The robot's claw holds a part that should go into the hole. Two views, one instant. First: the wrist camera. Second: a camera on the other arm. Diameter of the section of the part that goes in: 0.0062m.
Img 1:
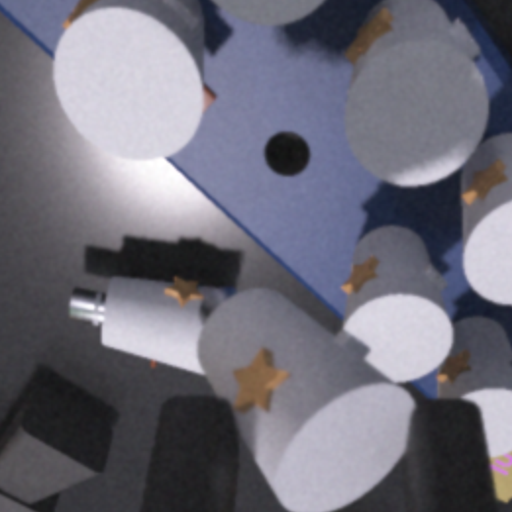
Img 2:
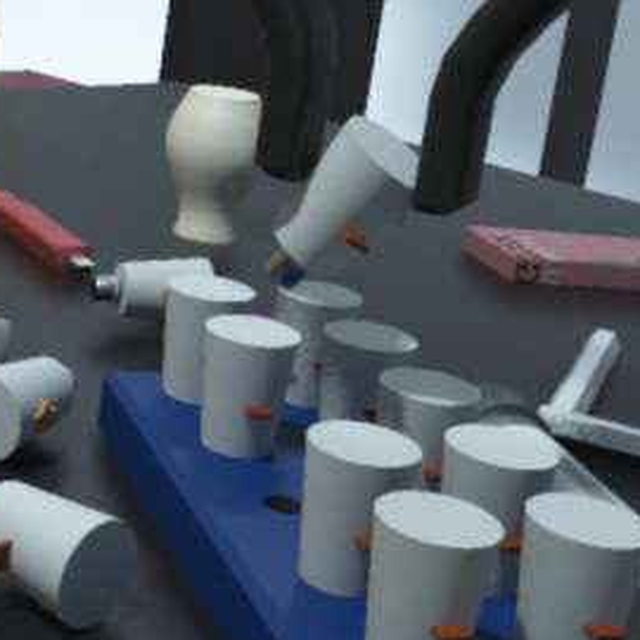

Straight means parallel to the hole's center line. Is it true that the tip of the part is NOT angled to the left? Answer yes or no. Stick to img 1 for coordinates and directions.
no
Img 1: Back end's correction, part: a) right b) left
b
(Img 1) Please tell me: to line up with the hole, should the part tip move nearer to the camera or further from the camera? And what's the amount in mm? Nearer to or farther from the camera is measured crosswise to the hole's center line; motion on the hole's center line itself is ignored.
1.3 mm nearer
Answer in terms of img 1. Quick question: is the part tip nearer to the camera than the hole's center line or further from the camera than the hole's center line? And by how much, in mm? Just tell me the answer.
1.3 mm further
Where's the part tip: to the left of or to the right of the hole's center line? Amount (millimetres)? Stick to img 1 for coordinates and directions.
6.8 mm left
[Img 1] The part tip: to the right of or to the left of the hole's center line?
Left
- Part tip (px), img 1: [220, 308]
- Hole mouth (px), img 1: [287, 154]
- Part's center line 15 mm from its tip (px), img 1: [281, 377]
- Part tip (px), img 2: [279, 276]
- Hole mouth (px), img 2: [283, 504]
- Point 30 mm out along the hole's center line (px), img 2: [311, 335]
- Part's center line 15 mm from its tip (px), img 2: [337, 213]
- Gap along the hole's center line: 38.6 mm
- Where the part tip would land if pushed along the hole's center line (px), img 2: [246, 492]
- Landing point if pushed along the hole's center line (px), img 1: [243, 155]
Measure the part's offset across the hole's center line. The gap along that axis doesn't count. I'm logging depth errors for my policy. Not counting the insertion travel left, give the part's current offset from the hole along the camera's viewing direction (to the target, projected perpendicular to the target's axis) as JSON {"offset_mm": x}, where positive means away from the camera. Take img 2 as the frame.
{"offset_mm": 2.2}
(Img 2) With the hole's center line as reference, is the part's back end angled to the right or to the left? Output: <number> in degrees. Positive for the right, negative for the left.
+31
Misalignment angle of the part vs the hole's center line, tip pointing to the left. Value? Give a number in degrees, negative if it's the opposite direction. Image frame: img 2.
+31
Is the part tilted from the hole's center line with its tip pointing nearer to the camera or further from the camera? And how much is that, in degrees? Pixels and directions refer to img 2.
12 degrees further
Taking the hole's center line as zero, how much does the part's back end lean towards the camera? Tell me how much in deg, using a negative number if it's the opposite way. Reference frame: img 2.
+12
